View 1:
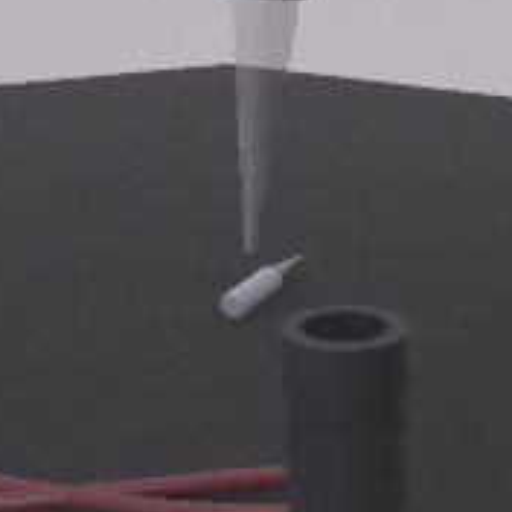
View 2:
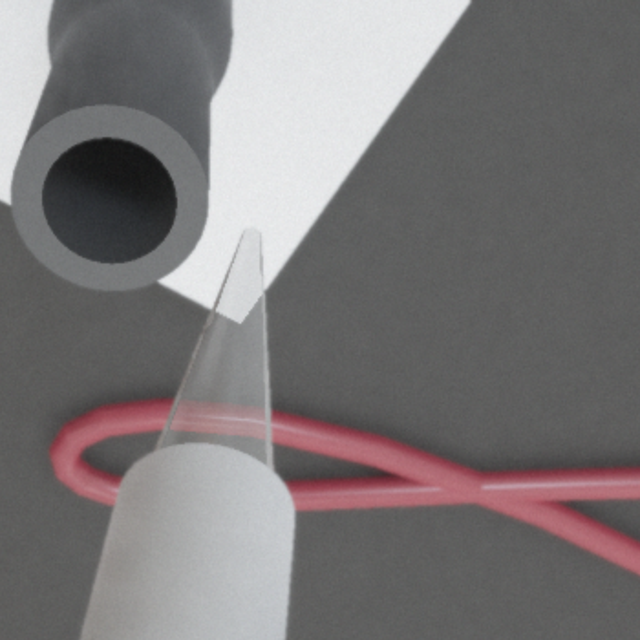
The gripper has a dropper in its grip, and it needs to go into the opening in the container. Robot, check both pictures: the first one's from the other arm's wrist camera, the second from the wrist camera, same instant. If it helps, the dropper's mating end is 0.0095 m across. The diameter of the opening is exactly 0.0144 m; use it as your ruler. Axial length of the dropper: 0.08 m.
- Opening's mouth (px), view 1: (345, 326)
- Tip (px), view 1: (251, 251)
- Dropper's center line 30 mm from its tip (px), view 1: (262, 46)
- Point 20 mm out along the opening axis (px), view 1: (343, 206)
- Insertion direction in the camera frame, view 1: [-0.01, 0.92, 0.39]
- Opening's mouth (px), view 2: (109, 202)
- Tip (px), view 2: (251, 235)
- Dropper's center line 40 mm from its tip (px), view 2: (201, 534)
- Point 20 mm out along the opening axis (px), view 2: (92, 295)
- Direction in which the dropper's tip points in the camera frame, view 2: [0.16, -0.64, 0.75]
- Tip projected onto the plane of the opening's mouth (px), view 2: (249, 174)
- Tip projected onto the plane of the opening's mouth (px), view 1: (255, 337)
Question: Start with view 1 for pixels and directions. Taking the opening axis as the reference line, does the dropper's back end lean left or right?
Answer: Right
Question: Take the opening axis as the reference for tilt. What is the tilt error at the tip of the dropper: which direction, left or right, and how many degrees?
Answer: Left, 6°
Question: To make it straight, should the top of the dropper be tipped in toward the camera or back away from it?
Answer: It should be tipped 4 degrees in toward the camera.
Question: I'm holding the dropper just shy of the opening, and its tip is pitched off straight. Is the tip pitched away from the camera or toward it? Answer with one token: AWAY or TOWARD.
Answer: TOWARD
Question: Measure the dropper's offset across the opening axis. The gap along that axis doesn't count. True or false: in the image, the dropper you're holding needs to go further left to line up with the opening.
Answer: False
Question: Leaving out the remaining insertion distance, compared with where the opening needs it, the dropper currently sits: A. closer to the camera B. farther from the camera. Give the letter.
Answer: A
